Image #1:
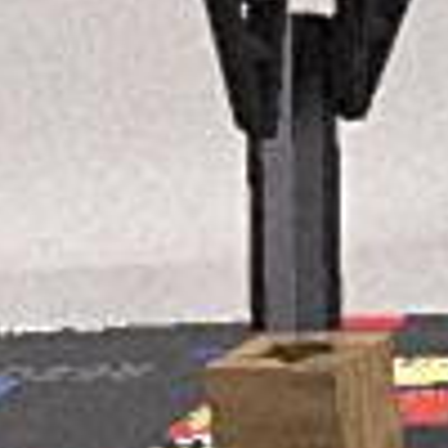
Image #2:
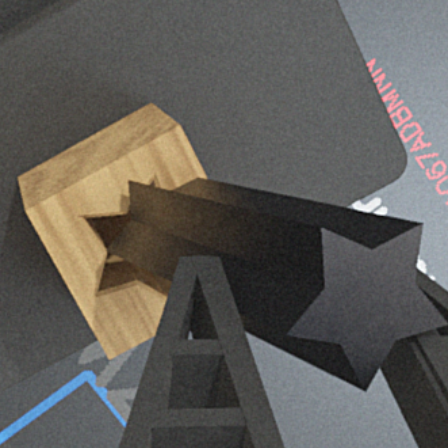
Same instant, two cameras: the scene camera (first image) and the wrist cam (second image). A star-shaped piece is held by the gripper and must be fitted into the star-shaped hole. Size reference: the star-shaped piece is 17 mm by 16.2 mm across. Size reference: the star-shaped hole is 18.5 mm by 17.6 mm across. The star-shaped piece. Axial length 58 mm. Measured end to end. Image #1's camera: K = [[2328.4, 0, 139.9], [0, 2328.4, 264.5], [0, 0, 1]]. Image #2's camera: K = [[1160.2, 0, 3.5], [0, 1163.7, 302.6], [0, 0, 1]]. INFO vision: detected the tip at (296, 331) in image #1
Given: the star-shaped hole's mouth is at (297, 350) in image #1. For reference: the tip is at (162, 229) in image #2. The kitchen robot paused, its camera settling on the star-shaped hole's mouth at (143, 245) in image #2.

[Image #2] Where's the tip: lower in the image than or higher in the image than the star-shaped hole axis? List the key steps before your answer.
Tip at (162, 229), star-shaped hole at (143, 245)
Gap along the axis ≈ 2.8 mm
Pushed straight in, it lands at (159, 224)
Its miss has a component of 20.9 px toward the top of the picture
Scale that way ≈ 6.71 px/mm
Offset = 20.9 / 6.71 = 3.1 mm
Answer: Higher
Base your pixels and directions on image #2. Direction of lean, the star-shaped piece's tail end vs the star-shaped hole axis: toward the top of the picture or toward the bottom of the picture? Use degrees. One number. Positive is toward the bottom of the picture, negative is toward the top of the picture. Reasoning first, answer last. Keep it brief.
Tip at (162, 229)
50 mm back along its center line: (330, 287)
If it were straight, that would be at (241, 338)
The difference has a component of 47.6 px toward the top of the picture
At about 9.45 px/mm, that's 47.6 / 9.45 = 5.0 mm
Its tail end leans asin(5.0 / 50) = 6° that way, so its tip points toward the bottom of the picture
Answer: -6
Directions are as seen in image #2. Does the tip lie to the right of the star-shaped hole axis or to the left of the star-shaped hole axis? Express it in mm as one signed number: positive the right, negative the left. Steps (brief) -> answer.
Tip at (162, 229), star-shaped hole at (143, 245)
Gap along the axis ≈ 2.8 mm
Pushed straight in, it lands at (159, 224)
Its miss has a component of 15.1 px to the right
Scale that way ≈ 6.83 px/mm
Offset = 15.1 / 6.83 = 2.2 mm
Answer: +2.2
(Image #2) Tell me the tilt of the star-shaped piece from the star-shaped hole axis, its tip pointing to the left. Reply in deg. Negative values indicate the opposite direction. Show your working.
Tip at (162, 229)
50 mm back along its center line: (330, 287)
If it were straight, that would be at (241, 338)
The difference has a component of 87.7 px to the right
At about 9.75 px/mm, that's 87.7 / 9.75 = 9.0 mm
Its tail end leans asin(9.0 / 50) = 10° that way, so its tip points to the left
Answer: +10
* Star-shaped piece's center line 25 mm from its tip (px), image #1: (293, 194)
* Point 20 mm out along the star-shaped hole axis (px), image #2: (166, 282)
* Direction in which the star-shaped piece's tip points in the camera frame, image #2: [-0.21, -0.18, 0.96]
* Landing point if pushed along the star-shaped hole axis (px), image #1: (297, 345)
